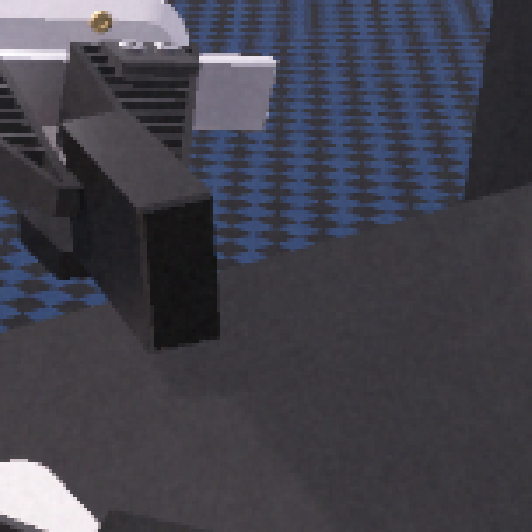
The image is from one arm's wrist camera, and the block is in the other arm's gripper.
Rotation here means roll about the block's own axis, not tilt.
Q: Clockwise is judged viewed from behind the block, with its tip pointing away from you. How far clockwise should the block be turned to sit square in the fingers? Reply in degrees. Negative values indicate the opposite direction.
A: -14
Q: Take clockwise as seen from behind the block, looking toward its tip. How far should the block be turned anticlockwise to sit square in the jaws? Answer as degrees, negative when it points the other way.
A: 14
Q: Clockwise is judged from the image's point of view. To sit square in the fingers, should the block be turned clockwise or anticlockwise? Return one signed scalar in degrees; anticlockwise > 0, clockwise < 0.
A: -14
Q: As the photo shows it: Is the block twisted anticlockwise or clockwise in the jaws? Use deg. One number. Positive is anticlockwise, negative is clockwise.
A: 14
